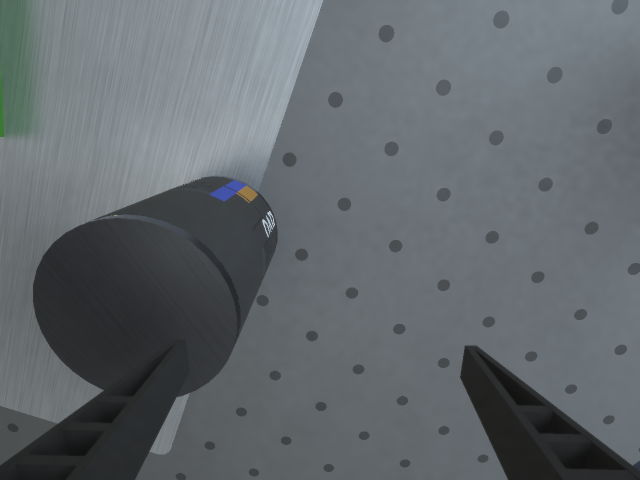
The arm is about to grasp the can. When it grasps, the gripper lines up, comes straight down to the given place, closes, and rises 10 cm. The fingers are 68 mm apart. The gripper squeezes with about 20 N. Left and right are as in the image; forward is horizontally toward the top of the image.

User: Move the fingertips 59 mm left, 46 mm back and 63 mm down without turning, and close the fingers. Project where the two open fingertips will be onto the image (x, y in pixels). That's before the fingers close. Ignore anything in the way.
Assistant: (122, 356) and (270, 359)

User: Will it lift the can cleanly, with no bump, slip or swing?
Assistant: No.

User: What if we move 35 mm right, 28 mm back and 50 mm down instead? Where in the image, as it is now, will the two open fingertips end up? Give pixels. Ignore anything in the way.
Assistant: (328, 339) and (497, 343)

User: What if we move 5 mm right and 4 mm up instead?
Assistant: (203, 365) and (489, 371)

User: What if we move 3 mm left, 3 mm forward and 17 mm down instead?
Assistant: (196, 310) and (430, 315)

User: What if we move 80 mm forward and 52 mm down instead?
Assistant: (220, 42) and (433, 44)

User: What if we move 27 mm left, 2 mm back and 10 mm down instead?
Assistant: (107, 339) and (351, 344)

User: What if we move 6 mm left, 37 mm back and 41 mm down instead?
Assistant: (221, 374) and (396, 377)

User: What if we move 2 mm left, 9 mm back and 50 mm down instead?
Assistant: (231, 296) and (406, 299)
